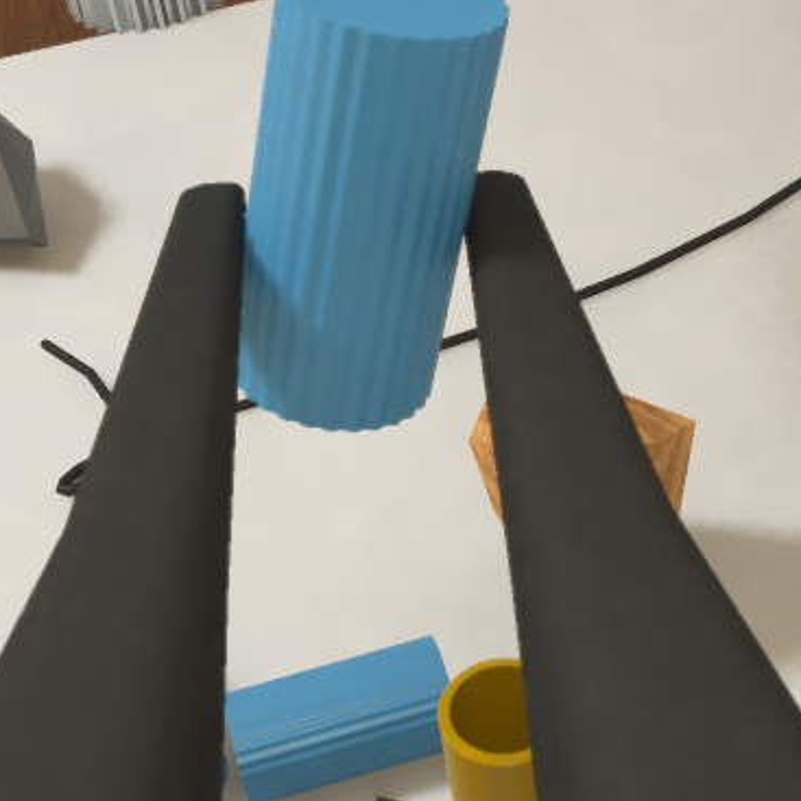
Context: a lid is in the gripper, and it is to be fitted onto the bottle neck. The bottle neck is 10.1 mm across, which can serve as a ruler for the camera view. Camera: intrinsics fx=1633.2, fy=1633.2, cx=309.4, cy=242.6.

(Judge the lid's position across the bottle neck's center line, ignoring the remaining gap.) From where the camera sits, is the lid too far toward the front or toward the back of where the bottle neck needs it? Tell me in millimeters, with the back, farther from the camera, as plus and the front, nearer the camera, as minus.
+19.8 mm
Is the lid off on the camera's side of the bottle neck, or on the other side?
the other side
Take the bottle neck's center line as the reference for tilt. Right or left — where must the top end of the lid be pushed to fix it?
It must be pushed to the left.
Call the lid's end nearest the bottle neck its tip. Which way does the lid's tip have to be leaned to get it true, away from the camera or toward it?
Away
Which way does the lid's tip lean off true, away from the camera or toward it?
Toward
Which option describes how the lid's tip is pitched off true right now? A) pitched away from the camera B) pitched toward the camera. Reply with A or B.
B
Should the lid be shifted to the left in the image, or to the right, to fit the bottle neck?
It should be shifted to the right.
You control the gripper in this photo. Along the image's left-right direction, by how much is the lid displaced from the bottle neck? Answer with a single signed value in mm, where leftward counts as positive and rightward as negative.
+8.6 mm
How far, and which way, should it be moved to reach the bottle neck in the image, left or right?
8.6 mm right
